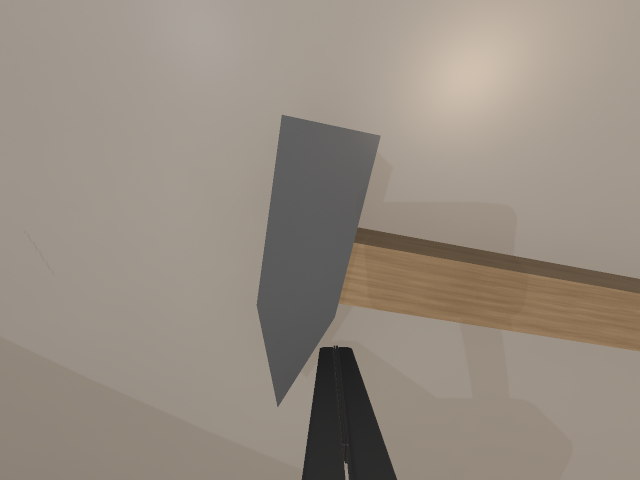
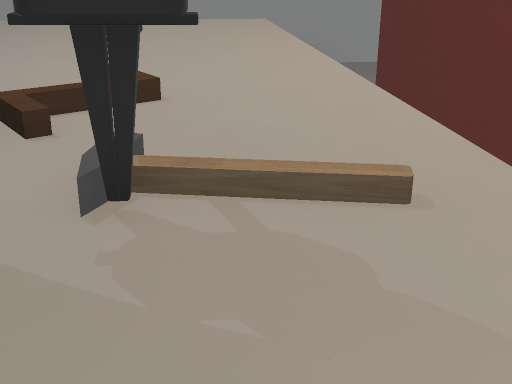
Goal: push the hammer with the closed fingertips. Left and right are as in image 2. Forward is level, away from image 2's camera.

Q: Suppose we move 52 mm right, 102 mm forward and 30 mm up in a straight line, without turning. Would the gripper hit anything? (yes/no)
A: yes
